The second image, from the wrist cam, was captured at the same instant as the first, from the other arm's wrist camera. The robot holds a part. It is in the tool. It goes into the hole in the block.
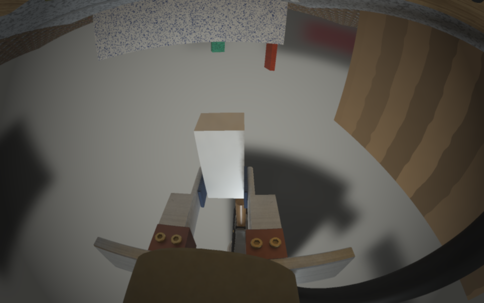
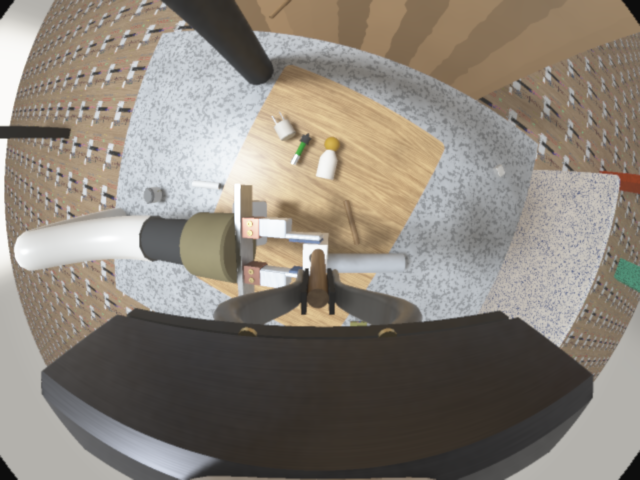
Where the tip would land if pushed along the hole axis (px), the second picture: x=319, y=247
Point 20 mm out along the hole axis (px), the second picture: x=313, y=265
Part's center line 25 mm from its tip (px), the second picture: x=318, y=265
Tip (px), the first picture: x=240, y=200

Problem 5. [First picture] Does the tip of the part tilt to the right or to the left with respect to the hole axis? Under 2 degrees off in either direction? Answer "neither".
neither
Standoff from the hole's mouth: 21.7 mm
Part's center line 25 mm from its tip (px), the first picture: x=240, y=214
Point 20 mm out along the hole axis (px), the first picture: x=230, y=203
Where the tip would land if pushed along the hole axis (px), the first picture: x=240, y=184
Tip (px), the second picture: x=318, y=254

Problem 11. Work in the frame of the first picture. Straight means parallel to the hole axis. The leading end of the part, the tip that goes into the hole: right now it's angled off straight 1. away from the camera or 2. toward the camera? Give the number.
2

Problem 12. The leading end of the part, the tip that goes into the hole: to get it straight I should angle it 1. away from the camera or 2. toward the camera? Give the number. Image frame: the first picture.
1

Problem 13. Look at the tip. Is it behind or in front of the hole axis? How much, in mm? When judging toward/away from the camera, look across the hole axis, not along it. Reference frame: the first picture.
2.8 mm behind

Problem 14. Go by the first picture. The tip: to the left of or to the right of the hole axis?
Right

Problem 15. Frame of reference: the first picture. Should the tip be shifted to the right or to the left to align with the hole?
Left
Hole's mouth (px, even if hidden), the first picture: x=228, y=188
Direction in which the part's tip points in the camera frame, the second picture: [0.00, -0.19, 0.98]
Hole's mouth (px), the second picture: x=315, y=258
